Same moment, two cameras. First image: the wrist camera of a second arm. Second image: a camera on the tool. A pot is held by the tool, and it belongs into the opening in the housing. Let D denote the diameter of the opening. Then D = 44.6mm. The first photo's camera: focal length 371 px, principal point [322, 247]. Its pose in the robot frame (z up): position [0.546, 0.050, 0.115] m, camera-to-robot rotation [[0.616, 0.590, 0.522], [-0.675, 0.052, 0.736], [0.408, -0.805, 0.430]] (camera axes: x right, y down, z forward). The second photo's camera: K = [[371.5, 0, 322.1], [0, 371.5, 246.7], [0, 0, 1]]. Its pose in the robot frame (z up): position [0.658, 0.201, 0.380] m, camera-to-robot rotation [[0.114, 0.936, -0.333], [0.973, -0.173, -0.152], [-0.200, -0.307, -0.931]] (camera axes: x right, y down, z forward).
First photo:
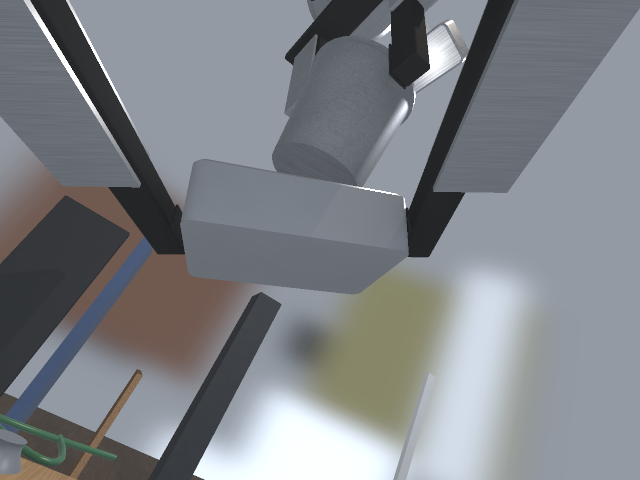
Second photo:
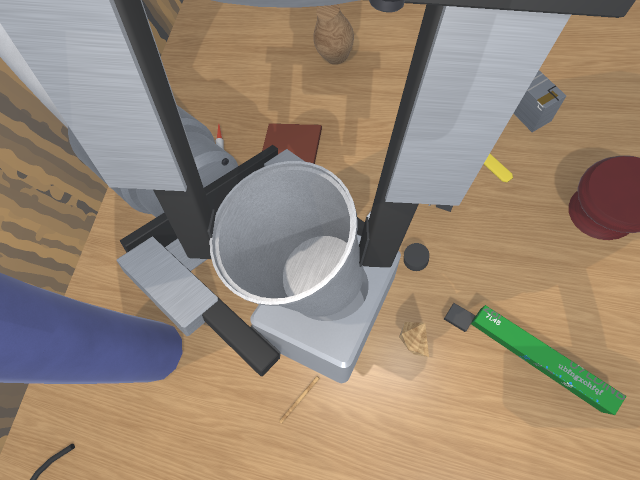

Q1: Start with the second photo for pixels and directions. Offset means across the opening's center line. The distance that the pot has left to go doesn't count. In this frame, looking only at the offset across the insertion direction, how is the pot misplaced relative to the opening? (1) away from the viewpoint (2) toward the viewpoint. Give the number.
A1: 2
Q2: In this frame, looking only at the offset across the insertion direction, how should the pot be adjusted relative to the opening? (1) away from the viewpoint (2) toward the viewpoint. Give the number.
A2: 1
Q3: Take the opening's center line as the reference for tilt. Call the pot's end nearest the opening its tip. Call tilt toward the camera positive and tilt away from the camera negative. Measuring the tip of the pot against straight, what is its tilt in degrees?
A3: -17°
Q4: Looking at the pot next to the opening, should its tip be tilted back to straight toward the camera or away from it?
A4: Its tip should be tilted back toward the camera.
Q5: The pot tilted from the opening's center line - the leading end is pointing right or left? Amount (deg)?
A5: Right, 15°
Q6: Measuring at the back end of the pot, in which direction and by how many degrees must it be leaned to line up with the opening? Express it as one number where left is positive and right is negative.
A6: -15°
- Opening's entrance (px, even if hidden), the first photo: [296, 210]
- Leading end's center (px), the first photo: [314, 176]
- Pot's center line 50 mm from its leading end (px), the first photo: [356, 98]
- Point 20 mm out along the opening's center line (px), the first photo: [299, 170]
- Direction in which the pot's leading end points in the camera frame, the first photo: [-0.41, 0.84, -0.37]
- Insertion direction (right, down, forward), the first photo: [-0.03, 0.91, -0.40]
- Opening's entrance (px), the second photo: [326, 283]
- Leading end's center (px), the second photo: [321, 274]
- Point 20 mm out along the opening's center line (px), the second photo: [327, 261]
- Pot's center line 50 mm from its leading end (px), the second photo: [286, 235]
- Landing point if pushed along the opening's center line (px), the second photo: [321, 293]
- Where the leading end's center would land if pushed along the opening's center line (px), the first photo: [312, 213]
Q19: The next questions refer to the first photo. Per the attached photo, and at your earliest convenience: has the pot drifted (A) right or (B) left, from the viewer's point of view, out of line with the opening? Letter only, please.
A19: A
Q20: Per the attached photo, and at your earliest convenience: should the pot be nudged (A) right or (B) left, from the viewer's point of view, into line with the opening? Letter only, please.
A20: B
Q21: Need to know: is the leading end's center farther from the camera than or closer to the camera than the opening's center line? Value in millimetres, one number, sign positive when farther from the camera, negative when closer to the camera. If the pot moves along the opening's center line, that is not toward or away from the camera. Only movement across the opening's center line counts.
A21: 1.6
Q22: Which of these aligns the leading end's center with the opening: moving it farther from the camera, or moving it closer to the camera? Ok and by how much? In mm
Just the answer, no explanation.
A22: Closer, 1.6 mm
